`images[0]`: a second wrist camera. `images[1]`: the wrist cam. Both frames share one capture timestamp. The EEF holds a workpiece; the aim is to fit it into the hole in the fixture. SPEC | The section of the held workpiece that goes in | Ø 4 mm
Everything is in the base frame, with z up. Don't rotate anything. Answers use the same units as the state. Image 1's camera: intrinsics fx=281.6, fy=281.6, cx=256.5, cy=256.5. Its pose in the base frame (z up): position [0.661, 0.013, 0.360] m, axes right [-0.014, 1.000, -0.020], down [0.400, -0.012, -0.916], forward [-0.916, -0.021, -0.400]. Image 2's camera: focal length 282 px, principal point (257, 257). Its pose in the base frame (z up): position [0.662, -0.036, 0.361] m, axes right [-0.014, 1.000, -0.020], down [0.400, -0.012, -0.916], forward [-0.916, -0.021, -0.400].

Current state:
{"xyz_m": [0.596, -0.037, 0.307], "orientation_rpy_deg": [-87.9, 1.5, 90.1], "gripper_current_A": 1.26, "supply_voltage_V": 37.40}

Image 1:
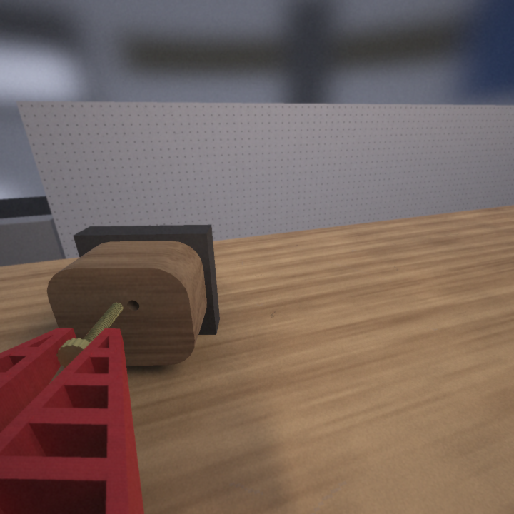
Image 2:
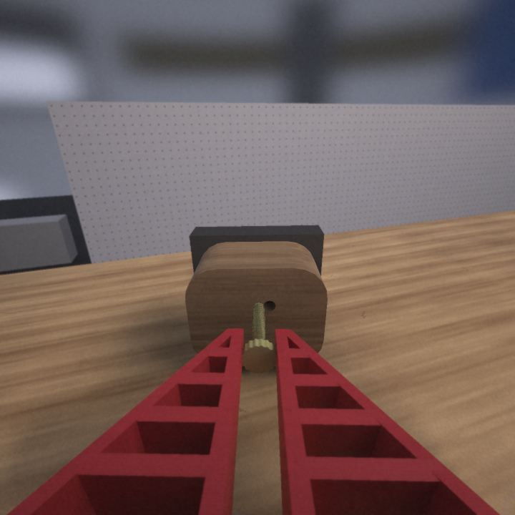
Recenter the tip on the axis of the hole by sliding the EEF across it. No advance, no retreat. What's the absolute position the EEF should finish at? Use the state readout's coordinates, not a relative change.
[0.596, -0.033, 0.306]
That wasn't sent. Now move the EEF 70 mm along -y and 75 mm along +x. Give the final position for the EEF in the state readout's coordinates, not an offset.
[0.671, -0.107, 0.307]
